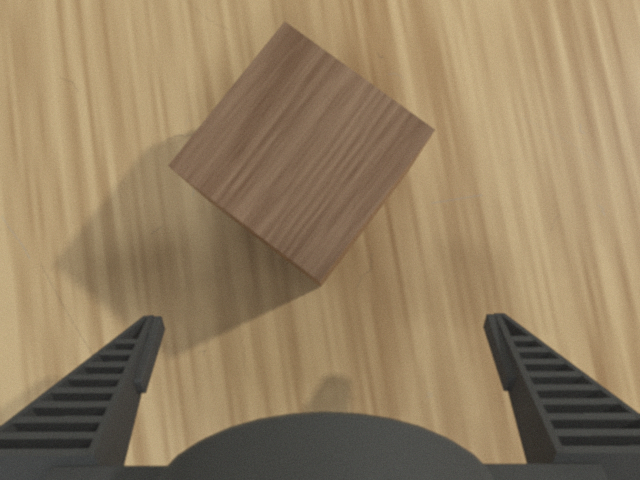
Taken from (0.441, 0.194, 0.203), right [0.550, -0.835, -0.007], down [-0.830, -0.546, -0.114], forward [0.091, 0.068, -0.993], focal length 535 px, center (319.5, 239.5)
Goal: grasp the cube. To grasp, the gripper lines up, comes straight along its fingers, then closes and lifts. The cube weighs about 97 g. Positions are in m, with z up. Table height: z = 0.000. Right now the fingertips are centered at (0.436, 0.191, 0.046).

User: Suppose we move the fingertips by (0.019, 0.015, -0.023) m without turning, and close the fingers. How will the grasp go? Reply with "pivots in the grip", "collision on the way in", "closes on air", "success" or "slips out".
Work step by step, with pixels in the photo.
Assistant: Open fingertips: (181, 248) and (456, 246)
Their height above the table: 0.022 m
Way in: clear.
The fingers overlap it by 0.021 m from their tips.
They meet a corner or a slope.
That's too steep for friction to hold.
Answer: slips out

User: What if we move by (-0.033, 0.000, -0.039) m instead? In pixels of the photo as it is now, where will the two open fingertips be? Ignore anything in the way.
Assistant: (142, 396) and (403, 394)

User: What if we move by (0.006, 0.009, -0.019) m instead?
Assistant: (169, 288) and (453, 286)

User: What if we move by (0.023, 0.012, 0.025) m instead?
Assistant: (148, 221) and (521, 218)
